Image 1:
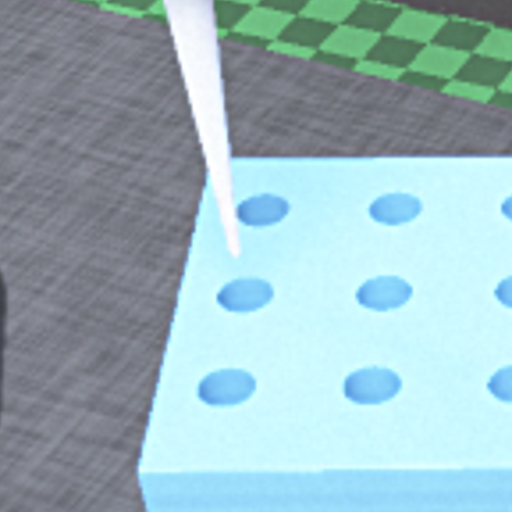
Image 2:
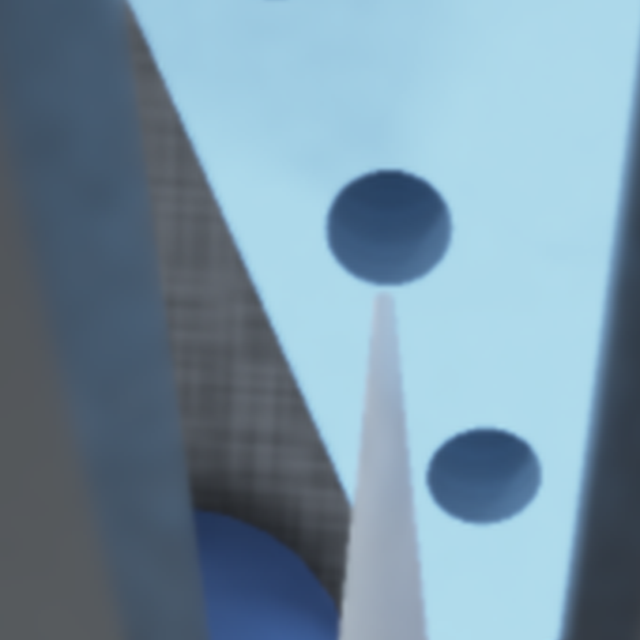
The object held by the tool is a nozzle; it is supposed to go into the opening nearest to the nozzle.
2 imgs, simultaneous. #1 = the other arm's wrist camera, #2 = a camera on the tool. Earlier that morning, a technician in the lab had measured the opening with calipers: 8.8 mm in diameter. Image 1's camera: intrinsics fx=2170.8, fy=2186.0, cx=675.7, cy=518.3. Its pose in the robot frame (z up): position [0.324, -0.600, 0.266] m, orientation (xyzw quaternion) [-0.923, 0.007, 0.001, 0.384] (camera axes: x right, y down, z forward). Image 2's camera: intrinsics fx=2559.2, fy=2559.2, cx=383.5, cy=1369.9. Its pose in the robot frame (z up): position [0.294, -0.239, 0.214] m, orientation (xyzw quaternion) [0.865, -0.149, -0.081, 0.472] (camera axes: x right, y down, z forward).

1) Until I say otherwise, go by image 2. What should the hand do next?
It's lined up and straight, so guide it straight in.
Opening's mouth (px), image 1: [245, 294]
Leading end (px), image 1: [235, 252]
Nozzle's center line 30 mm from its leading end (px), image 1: [204, 83]
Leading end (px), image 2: [384, 301]
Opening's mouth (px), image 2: [388, 229]
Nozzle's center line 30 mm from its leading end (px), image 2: [384, 607]
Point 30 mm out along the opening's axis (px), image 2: [389, 519]
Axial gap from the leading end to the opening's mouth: 8.1 mm
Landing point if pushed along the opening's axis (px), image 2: [384, 228]
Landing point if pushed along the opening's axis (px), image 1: [243, 294]
